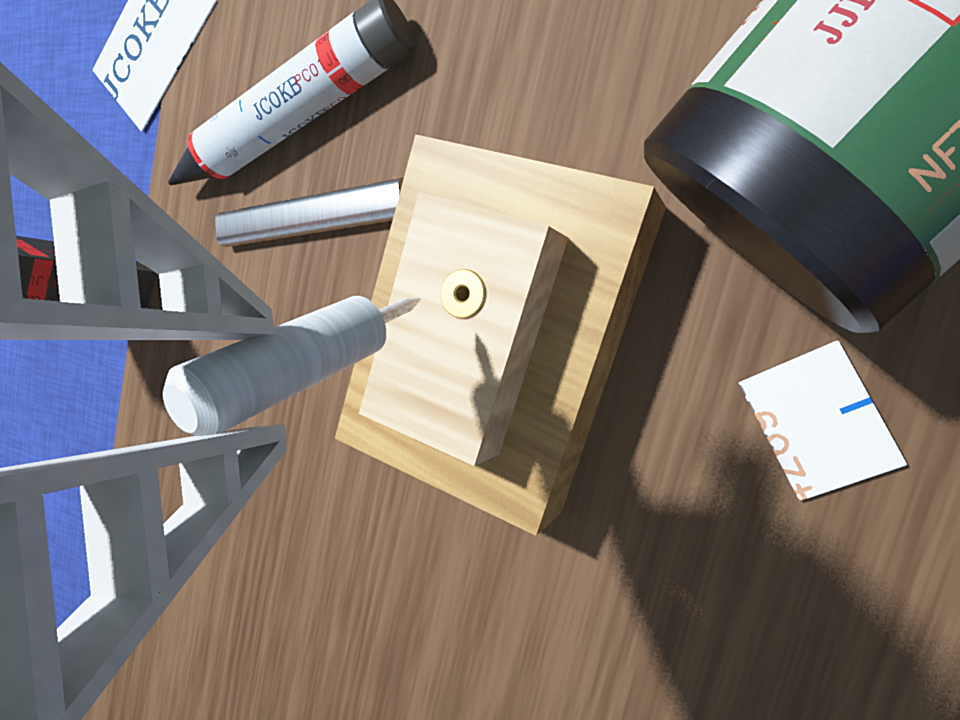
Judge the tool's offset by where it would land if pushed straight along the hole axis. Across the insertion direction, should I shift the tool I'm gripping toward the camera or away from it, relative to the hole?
I should shift it toward the camera.

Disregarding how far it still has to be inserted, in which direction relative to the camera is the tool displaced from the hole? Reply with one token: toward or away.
away

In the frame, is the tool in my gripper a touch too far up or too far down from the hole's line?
down

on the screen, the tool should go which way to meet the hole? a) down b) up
b

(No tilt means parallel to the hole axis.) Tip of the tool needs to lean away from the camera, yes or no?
Yes

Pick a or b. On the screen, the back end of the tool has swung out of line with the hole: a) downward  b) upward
a

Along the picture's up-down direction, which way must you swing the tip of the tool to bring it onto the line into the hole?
Downward
